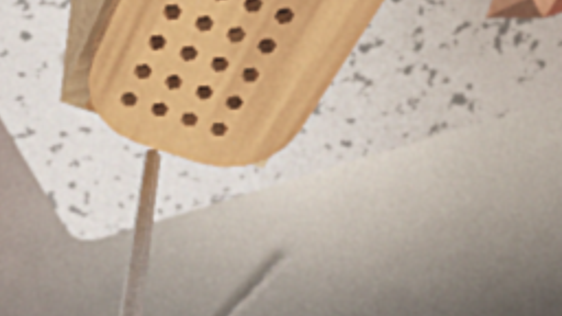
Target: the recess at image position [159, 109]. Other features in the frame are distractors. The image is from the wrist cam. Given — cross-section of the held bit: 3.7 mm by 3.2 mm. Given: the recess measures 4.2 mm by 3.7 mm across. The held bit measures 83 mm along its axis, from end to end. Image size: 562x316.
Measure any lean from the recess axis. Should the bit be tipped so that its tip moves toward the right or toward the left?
Its tip should move toward the left.
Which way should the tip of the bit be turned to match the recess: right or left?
Left
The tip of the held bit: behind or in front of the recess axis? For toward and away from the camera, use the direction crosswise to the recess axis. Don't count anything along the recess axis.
behind
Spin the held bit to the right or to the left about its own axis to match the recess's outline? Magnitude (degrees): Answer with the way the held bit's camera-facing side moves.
Can't tell exactly from this view: somewhere between 19.0 degrees left and 18.0 degrees right. I'd look again from closer, or from another side.
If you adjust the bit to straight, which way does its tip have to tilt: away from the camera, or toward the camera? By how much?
Toward the camera, 6.0 degrees
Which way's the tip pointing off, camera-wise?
Away from the camera.
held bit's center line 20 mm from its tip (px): (144, 212)
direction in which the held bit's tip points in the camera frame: [0.11, -0.44, 0.89]
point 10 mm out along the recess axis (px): (161, 137)
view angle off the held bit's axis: 33.0 degrees
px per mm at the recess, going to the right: 4.6
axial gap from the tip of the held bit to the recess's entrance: 10.1 mm
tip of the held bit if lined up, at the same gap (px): (161, 137)
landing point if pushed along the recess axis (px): (151, 126)
